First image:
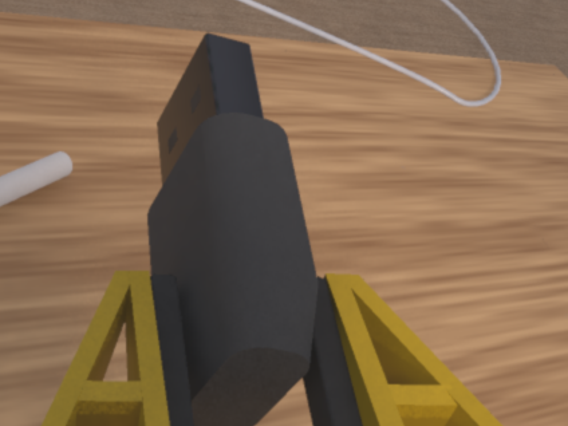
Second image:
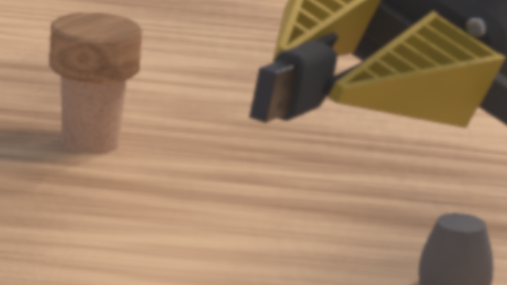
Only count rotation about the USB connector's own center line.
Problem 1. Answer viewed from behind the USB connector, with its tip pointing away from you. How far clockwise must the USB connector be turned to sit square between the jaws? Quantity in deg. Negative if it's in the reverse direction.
-16
